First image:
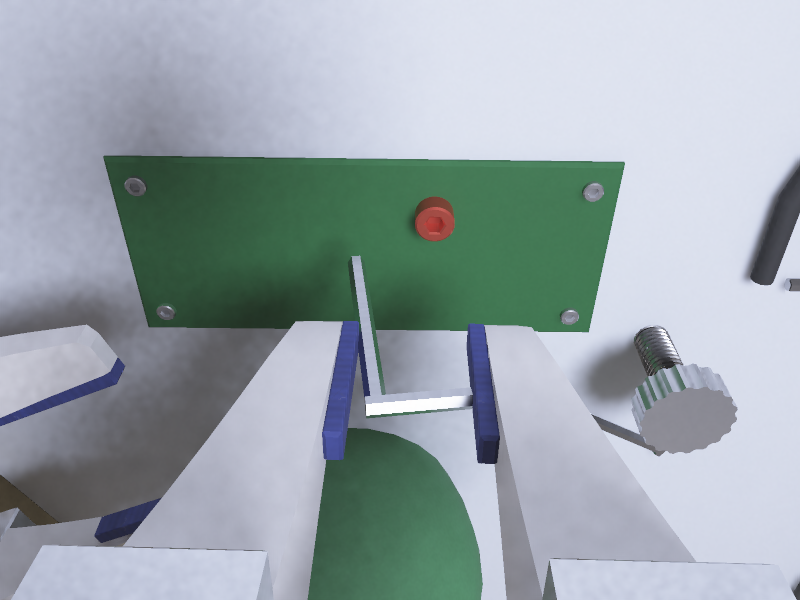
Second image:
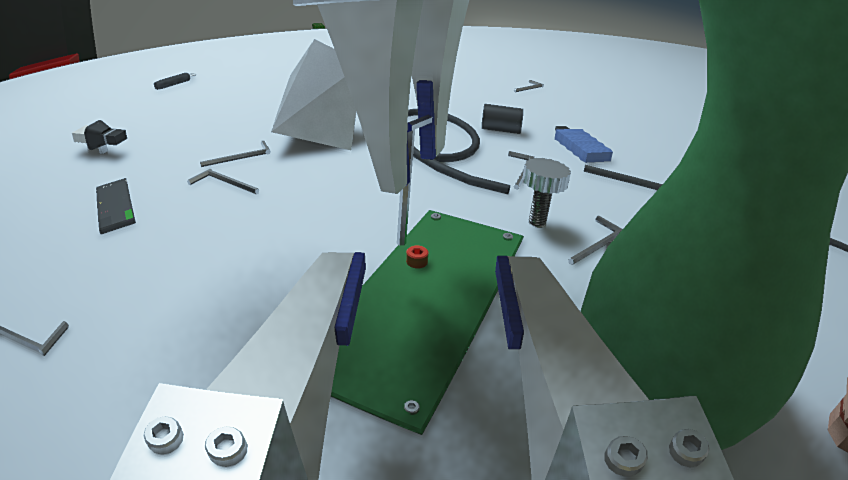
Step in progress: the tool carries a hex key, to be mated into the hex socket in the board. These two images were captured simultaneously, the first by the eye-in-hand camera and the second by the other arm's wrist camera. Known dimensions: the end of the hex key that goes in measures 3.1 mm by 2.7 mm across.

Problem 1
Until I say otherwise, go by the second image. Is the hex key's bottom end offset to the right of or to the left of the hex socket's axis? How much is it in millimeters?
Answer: left, 5.5 mm

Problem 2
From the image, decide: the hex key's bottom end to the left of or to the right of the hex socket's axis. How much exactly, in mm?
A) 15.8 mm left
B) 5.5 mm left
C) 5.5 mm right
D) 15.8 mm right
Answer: B

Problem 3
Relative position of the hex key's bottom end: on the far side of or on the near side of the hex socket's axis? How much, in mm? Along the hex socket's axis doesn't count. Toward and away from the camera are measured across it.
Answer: near side, 13.6 mm

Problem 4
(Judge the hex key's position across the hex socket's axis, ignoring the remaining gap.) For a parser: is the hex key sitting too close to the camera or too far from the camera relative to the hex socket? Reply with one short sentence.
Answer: It is too close to the camera.

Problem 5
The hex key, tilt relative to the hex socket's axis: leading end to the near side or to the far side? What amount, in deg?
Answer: near side, 8°

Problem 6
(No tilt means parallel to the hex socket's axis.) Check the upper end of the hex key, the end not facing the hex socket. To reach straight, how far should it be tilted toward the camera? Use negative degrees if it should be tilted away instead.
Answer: 8°

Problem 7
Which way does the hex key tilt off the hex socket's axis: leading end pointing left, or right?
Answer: left

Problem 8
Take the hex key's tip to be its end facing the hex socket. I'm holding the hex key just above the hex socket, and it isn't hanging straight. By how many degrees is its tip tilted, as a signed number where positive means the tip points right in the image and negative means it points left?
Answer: -2°

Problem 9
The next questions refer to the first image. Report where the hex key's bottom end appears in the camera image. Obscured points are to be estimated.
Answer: (356, 261)

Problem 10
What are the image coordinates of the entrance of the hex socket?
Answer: (434, 225)

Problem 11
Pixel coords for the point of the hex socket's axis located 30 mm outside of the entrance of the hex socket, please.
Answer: (440, 321)

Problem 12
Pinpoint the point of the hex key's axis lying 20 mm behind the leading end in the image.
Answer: (365, 328)

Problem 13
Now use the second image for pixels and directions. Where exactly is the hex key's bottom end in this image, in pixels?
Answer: (401, 243)

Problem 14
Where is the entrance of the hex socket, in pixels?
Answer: (417, 251)

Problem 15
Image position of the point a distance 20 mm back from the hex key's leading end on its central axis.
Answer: (405, 184)

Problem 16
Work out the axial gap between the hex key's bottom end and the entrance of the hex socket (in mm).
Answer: 12.3 mm

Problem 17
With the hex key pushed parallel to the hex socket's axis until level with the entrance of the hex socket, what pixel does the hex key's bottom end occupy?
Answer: (400, 274)

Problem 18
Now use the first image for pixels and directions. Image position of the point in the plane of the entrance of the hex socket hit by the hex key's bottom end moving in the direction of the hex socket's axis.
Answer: (360, 227)

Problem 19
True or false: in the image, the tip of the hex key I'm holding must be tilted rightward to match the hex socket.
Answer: True

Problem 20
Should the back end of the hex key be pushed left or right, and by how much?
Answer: Left, 8°
